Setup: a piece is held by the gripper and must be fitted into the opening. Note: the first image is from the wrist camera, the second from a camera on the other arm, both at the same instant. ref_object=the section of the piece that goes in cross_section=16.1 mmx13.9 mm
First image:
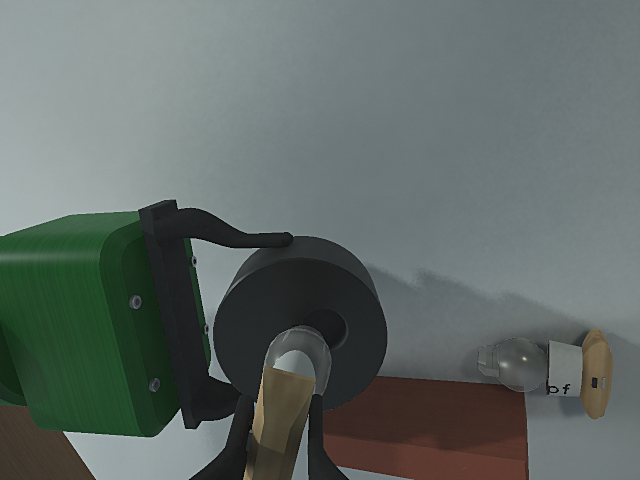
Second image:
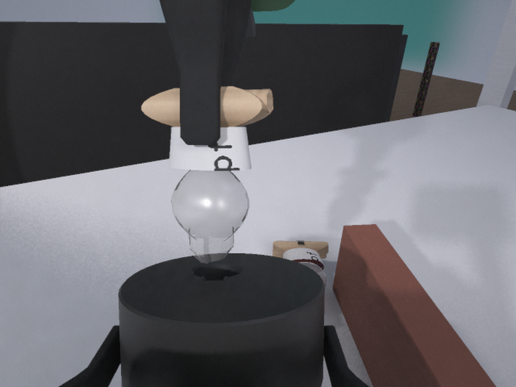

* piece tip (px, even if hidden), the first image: [305, 339]
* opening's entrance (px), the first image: [323, 330]
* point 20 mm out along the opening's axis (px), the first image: [324, 363]
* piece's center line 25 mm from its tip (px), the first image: [291, 385]
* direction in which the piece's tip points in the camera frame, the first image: [0.12, -0.28, 0.95]
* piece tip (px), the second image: [212, 256]
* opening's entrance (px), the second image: [217, 269]
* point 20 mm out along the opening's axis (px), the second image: [216, 210]
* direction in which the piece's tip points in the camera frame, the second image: [0.00, 0.98, 0.21]
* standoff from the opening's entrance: 6 mm
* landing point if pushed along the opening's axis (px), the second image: [212, 275]
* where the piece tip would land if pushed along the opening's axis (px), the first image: [306, 330]

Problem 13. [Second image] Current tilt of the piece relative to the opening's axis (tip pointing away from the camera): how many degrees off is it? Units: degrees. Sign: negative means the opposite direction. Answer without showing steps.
+7

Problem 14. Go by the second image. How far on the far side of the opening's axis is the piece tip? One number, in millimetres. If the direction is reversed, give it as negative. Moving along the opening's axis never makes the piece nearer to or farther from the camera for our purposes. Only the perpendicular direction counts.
-6

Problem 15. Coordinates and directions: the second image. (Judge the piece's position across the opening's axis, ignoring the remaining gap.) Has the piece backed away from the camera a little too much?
No

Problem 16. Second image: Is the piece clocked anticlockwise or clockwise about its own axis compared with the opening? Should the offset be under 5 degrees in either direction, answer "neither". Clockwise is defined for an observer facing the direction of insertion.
clockwise

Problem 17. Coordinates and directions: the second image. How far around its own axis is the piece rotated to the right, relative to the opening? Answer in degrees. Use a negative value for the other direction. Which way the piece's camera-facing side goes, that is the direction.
-17

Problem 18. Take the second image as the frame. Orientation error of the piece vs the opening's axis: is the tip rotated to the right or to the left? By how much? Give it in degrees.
1 degree right
